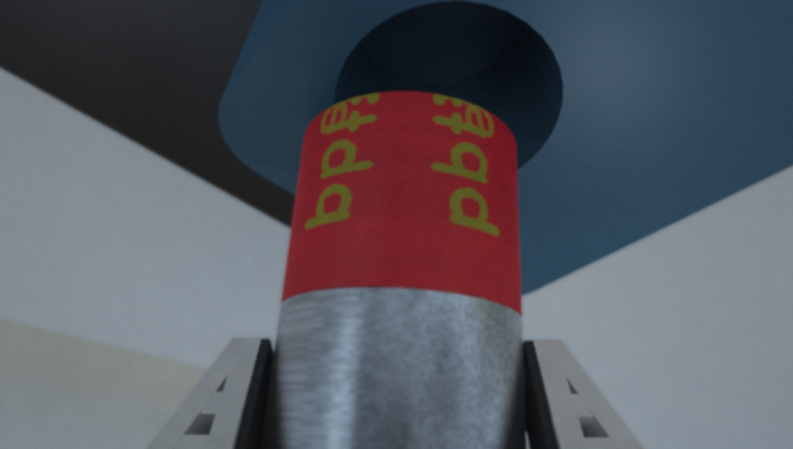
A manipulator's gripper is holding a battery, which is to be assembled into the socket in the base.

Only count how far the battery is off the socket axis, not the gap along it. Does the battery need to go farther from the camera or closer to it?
Closer to the camera, by 3.5 mm.
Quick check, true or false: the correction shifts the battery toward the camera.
True
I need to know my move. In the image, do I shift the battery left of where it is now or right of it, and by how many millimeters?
Right of it, 6.1 mm
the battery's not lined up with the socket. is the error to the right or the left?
to the left
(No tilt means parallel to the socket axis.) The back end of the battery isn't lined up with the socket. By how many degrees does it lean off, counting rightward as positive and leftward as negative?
-3°
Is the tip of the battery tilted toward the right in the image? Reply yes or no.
yes
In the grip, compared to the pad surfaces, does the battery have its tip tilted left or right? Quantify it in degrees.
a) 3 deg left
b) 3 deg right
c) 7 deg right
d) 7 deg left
b
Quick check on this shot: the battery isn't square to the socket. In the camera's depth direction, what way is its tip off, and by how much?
Toward the camera, 20°
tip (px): x=409, y=153
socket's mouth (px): x=447, y=112
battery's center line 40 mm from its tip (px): x=395, y=424
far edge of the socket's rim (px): x=446, y=192
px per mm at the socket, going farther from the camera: 5.2
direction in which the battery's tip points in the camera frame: [0.06, -0.93, 0.37]
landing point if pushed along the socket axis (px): x=409, y=131
